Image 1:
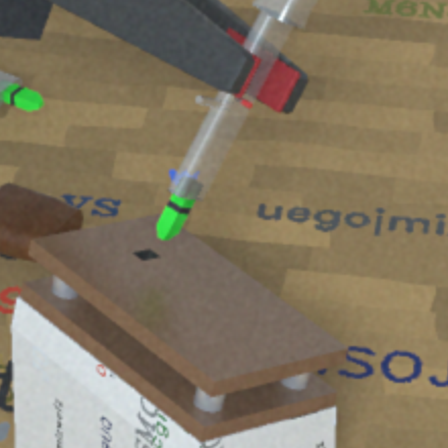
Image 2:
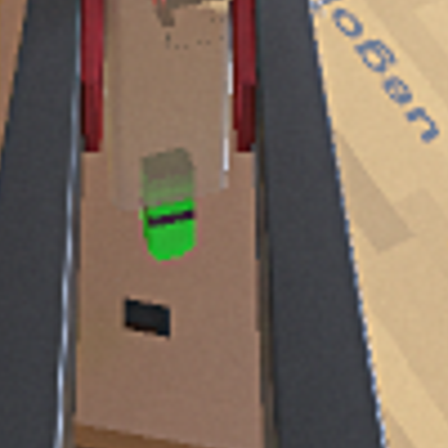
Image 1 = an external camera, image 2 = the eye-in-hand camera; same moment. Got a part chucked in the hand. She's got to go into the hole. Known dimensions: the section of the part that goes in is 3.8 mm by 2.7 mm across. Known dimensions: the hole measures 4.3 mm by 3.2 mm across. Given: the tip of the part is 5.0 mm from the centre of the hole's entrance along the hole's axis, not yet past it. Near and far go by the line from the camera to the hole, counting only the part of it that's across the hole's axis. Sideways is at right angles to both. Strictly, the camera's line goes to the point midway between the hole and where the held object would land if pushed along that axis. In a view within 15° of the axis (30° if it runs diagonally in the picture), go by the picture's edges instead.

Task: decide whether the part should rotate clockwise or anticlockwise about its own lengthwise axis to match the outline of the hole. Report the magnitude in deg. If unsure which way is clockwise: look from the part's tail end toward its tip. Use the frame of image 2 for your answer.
Unclear from this view: probably between 24.0 degrees clockwise and 7.0 degrees anticlockwise. A closer look or another angle would help.
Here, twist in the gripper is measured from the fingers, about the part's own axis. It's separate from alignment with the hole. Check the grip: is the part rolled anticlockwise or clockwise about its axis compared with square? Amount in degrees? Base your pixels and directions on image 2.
Can't tell exactly from this view: somewhere between 12.0 degrees clockwise and 19.0 degrees anticlockwise. A closer look or another angle would help.
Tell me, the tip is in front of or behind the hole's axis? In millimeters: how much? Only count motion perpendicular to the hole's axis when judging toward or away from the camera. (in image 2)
3 mm behind
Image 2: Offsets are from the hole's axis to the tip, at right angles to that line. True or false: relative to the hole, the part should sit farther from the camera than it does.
False
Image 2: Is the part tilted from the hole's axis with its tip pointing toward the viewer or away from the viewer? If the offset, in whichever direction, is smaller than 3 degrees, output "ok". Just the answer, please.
Away
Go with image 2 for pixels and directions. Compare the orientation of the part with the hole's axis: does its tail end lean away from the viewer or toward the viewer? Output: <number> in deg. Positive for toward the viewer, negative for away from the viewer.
+10.1
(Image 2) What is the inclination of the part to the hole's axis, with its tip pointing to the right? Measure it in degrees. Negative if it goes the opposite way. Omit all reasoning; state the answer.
+18.9
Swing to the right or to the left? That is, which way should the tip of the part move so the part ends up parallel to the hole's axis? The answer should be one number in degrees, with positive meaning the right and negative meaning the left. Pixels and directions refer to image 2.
-18.9
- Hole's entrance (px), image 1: (146, 254)
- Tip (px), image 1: (162, 238)
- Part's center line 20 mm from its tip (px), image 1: (214, 139)
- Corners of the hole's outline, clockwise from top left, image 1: (131, 252), (150, 248), (161, 257), (142, 261)
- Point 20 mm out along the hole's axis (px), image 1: (168, 155)
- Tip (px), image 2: (168, 253)
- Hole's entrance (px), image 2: (146, 317)
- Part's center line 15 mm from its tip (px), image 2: (168, 137)
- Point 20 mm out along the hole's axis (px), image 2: (236, 175)
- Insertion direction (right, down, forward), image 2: [-0.36, 0.67, 0.65]
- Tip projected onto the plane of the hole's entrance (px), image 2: (147, 287)
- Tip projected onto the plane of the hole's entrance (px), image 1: (157, 263)
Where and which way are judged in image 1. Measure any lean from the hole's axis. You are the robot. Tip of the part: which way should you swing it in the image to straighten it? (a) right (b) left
a
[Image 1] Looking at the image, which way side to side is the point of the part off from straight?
Left
